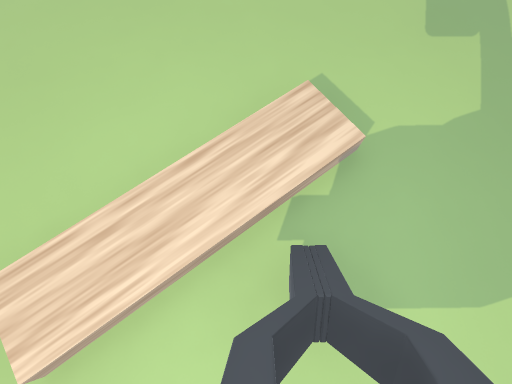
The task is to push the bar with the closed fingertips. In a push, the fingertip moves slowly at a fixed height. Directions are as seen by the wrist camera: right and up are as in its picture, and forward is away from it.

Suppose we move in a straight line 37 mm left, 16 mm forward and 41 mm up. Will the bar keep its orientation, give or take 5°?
No.

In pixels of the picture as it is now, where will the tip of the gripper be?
(220, 167)
